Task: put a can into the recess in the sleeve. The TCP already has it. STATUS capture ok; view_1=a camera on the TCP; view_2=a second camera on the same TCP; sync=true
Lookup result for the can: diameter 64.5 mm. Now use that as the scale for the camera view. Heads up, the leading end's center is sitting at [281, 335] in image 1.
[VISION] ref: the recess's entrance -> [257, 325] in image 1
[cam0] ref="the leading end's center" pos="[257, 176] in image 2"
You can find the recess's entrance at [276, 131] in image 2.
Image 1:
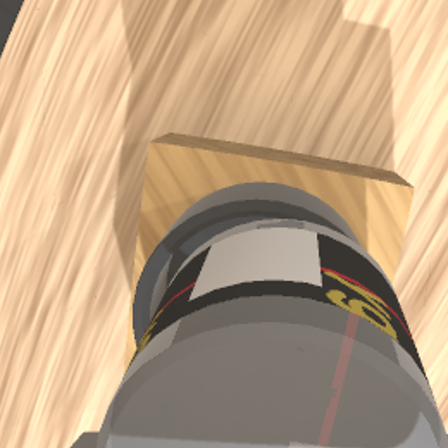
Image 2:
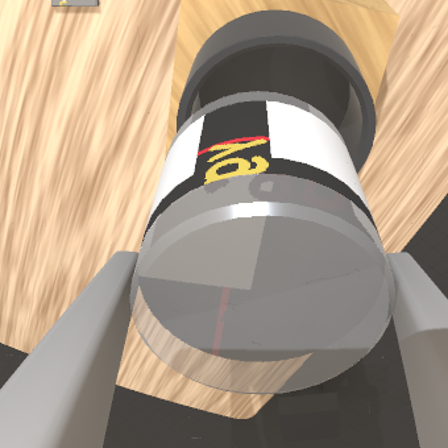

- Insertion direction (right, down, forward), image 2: [0.00, -0.55, 0.83]

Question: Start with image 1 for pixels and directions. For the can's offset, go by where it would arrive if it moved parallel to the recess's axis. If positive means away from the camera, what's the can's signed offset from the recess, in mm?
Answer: -6 mm
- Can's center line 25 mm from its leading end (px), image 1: [278, 379]
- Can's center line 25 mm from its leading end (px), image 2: [259, 217]

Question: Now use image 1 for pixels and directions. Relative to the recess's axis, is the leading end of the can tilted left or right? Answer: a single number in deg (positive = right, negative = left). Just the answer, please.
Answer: 1

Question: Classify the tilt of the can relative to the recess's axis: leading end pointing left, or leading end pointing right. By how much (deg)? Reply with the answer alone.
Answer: 1° right
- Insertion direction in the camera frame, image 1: [0.01, -0.38, 0.93]

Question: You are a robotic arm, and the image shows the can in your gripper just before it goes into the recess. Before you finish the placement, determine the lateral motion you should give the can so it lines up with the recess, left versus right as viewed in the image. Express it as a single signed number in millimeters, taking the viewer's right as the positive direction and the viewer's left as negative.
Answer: -7 mm

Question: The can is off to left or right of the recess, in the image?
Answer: Right
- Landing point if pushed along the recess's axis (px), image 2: [258, 144]
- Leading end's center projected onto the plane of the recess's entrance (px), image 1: [280, 307]

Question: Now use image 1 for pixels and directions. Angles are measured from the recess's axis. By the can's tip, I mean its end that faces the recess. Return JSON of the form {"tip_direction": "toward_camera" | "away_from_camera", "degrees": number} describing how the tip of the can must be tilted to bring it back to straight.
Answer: {"tip_direction": "away_from_camera", "degrees": 3}
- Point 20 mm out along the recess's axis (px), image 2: [278, 158]

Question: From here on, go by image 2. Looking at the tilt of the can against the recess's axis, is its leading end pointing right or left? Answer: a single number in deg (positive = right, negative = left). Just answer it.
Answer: -1

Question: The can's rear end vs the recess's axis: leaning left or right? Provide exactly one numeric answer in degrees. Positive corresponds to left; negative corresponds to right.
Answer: -1
